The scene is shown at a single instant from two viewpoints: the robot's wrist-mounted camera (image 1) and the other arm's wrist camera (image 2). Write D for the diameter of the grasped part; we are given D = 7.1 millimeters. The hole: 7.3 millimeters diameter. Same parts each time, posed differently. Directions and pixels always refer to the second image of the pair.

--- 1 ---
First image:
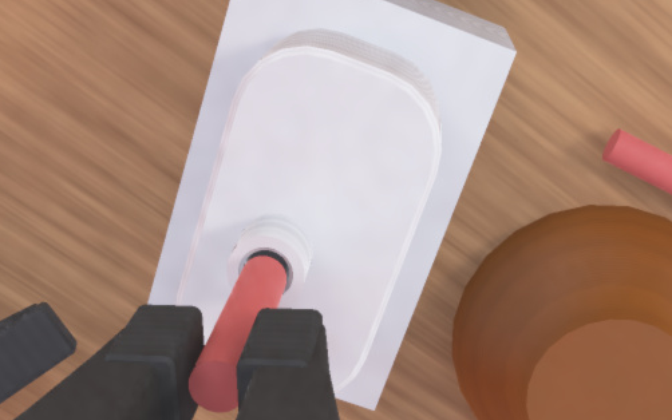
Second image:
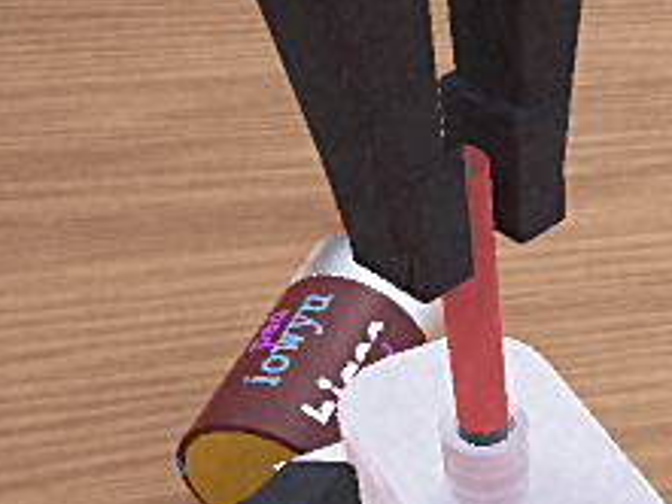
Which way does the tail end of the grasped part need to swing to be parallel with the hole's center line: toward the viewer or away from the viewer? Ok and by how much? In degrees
0.0 degrees
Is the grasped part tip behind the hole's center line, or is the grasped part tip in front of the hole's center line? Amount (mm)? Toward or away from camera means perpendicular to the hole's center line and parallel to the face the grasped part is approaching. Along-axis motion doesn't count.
0.0 mm
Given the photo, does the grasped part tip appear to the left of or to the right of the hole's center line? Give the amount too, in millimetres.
0.0 mm

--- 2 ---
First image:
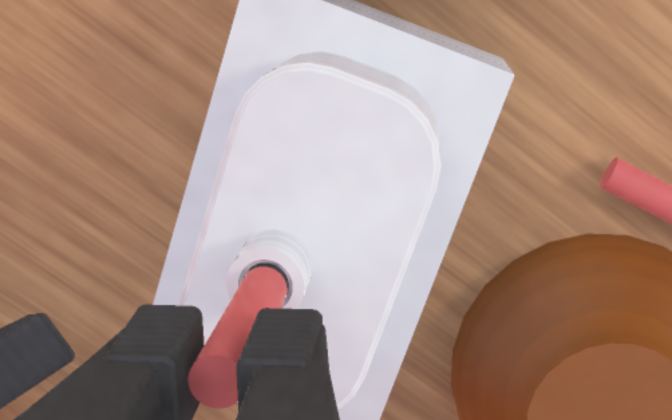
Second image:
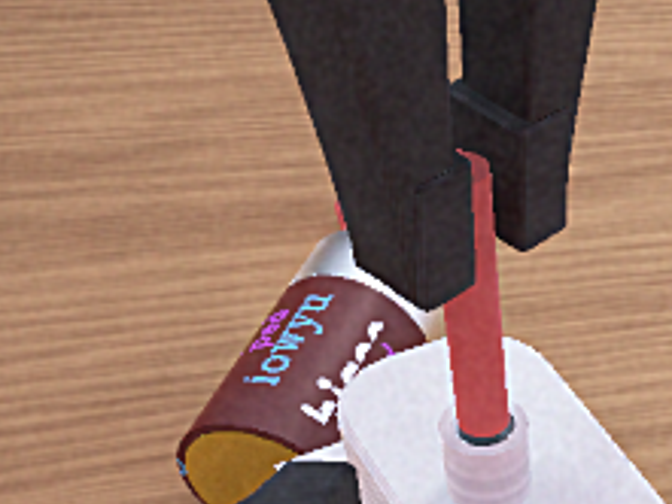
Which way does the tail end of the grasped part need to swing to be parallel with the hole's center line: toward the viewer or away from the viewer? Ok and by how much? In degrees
0.0 degrees
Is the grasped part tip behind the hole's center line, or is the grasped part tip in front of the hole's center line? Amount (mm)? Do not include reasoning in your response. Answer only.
In front, 0.1 mm
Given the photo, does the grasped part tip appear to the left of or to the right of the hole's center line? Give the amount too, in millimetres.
0.0 mm

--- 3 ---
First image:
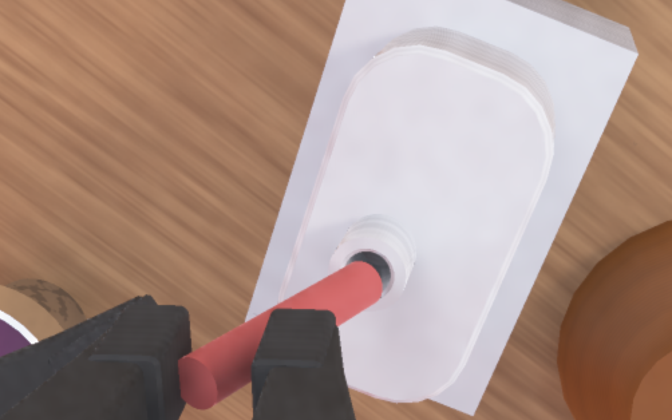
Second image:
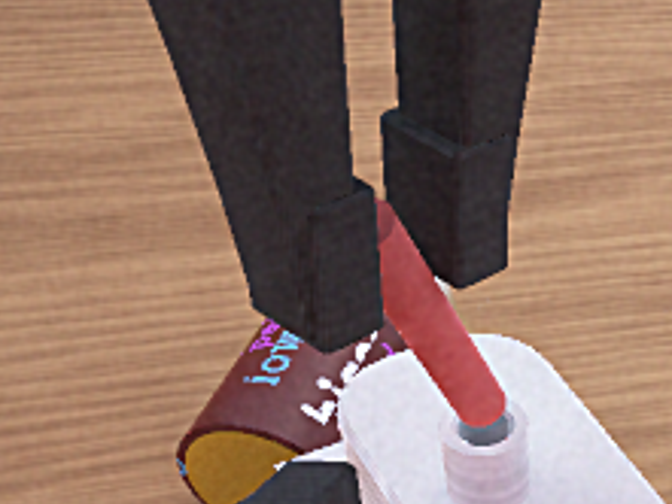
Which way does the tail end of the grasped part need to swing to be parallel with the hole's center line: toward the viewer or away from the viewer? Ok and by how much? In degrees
Away, 15.5 degrees
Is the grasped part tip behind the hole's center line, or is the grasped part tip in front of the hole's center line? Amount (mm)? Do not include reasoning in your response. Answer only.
0.0 mm
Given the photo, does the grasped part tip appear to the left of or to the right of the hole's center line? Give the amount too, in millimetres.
0.0 mm

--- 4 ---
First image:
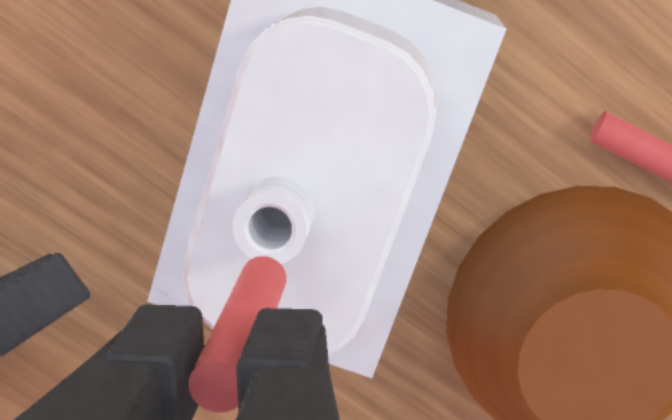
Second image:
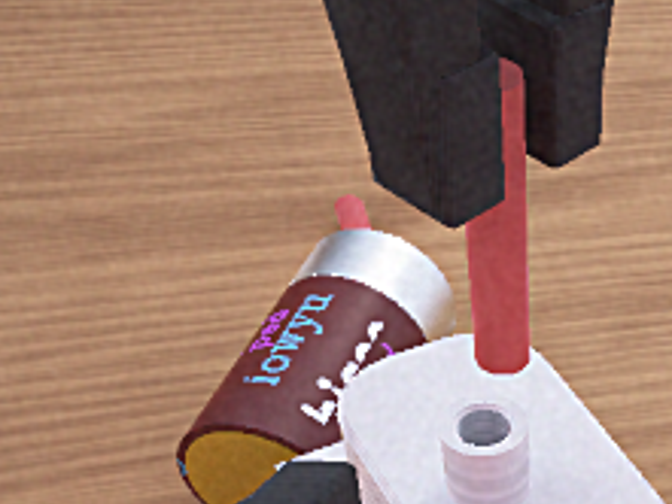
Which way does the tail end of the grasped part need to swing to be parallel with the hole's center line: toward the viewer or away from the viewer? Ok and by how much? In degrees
Away, 1.6 degrees
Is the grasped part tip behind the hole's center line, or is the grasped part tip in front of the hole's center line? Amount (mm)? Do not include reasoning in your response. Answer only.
In front, 2.2 mm
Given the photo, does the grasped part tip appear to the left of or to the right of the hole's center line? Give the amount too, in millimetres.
Right, 3.3 mm

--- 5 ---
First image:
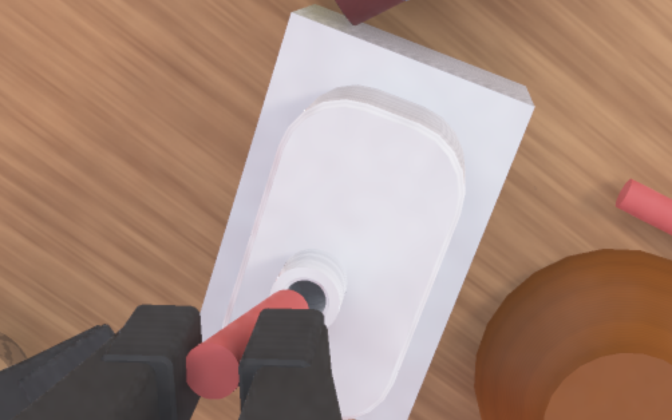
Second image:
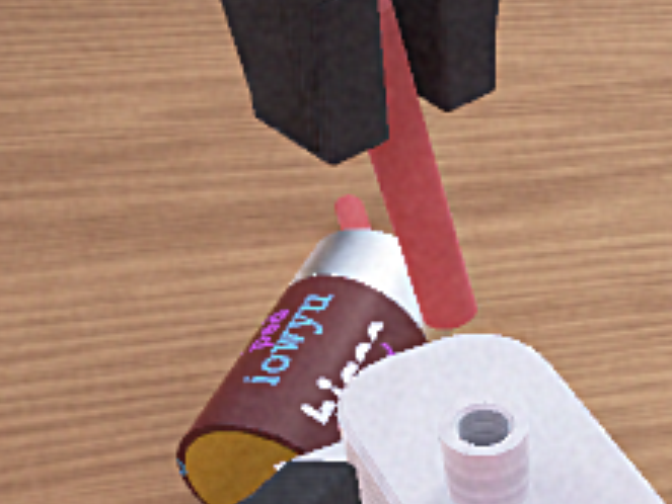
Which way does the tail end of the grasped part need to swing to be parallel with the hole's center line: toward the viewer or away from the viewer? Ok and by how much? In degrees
Toward, 2.9 degrees
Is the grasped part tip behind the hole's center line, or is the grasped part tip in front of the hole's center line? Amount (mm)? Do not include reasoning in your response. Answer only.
Behind, 2.9 mm
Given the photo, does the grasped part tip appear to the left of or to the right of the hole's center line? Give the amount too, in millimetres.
Left, 2.8 mm
